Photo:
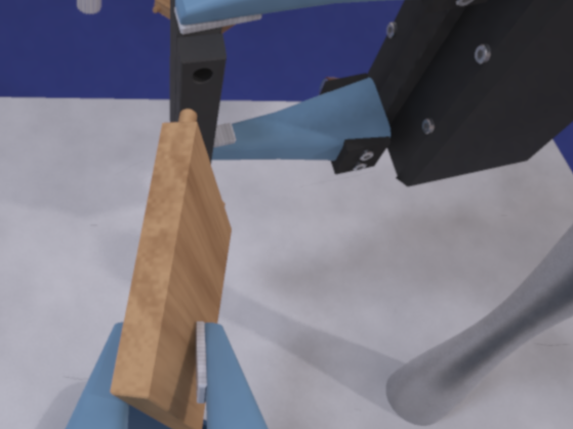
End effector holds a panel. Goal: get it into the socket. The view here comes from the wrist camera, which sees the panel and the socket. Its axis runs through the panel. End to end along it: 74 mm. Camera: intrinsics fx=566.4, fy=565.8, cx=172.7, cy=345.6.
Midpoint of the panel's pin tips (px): (205, 162)
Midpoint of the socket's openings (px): (198, 124)
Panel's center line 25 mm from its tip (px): (192, 242)
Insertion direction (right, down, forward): [-0.12, -0.97, 0.21]
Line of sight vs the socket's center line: 56.8°
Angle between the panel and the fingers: 29.0°
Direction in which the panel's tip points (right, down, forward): [0.16, -0.96, 0.24]
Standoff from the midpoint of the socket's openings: 17.0 mm
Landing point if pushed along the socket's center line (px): (197, 110)
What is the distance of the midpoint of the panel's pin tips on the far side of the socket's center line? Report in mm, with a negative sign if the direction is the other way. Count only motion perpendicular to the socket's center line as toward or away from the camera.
-6.8
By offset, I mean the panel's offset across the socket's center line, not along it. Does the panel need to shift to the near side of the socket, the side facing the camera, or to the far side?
far
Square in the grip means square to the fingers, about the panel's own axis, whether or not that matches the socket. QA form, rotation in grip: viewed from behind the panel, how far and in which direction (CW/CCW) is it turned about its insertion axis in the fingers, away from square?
15.3° CCW
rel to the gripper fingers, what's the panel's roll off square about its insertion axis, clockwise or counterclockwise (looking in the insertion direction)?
counterclockwise
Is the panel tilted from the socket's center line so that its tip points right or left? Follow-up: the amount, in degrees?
16.0° right
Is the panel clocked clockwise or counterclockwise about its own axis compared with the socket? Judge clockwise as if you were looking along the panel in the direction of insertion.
Counterclockwise
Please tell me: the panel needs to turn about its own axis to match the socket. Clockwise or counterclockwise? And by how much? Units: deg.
15.3° clockwise
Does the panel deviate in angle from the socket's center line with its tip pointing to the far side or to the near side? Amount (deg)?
4.1° to the far side
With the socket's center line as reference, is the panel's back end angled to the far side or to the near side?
Near side
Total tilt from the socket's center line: 16.5°
